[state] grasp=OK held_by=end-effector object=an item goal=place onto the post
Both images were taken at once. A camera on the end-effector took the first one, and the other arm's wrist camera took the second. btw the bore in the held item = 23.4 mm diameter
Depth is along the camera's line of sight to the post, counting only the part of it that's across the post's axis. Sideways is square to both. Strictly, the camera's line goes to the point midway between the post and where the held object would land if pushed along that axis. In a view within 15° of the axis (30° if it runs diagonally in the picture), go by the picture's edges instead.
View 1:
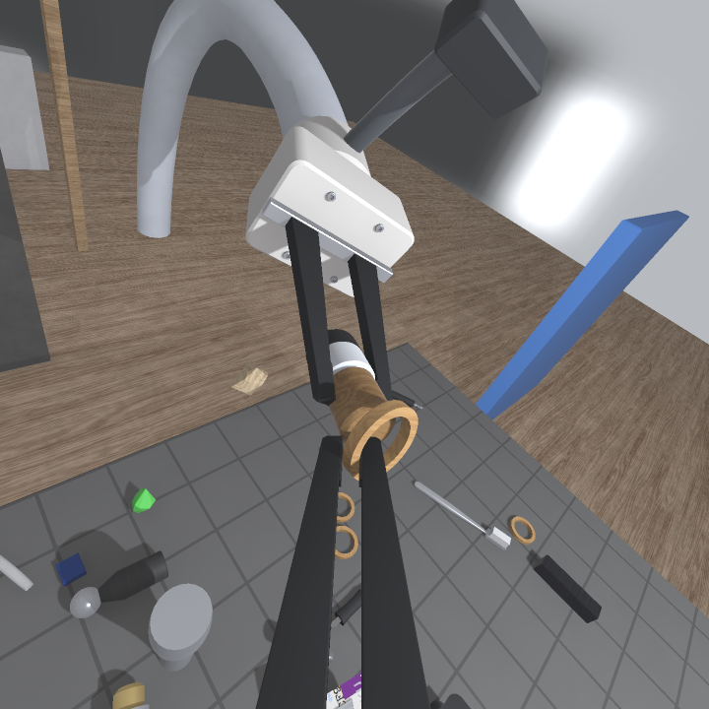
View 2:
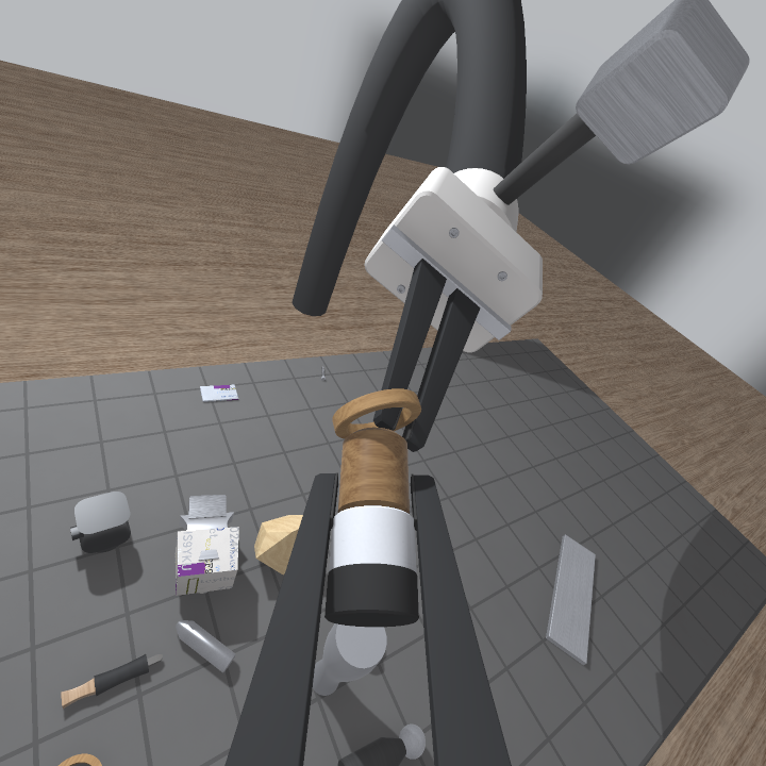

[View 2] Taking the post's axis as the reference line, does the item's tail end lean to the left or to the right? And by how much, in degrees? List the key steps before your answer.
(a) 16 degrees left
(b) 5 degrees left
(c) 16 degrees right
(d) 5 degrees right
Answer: Leading end at [379, 422]
10 mm back along its center line: [371, 396]
If it were straight, that would be at [379, 398]
The difference has a component of 7.8 px to the left
At about 2.79 px/mm, that's 7.8 / 2.79 = 2.8 mm
Its tail end leans asin(2.8 / 10) = 16° that way, so its leading end points to the right
=> a
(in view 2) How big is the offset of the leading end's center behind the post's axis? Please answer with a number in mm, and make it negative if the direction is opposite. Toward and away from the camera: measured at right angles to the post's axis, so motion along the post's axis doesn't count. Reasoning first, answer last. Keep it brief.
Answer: View 2: leading end at [379, 422], post at [375, 440]
View 1: leading end at [376, 436], post at [370, 430]
Let g be the gap along the axis, d the offset away from view 2's camera, and s the offset to the right in view 2
s ≈ 1.2 mm
In view 2 it looks 6.4 mm out along the axis: 0.87 g - 0.49 d = 6.4
In view 1 it looks 1.1 mm across the axis (right is positive): -0.81 d - 0.58 s = 1.1
Solving: g = 6.1 mm, d = -2.2 mm
=> -2.2
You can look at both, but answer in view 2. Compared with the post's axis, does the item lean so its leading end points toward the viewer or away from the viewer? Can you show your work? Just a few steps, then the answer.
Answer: Leading end at [379, 422]
10 mm back along its center line: [371, 396]
If it were straight, that would be at [379, 398]
The difference has a component of 3.0 px toward the viewer
At about 1.59 px/mm, that's 3.0 / 1.59 = 1.9 mm
Its tail end leans asin(1.9 / 10) = 11° that way, so its leading end points away from the viewer
=> away
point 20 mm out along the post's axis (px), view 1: [390, 472]
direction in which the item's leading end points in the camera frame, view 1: [-0.61, -0.45, 0.65]
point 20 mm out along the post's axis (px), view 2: [376, 393]
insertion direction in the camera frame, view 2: [-0.01, 0.80, -0.61]
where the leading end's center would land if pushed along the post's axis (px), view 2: [378, 437]
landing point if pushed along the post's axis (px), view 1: [371, 425]
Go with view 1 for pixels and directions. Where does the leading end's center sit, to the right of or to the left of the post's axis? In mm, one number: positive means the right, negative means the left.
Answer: 1.1
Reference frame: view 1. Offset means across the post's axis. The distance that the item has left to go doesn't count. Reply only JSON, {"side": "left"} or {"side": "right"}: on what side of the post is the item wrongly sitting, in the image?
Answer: {"side": "right"}
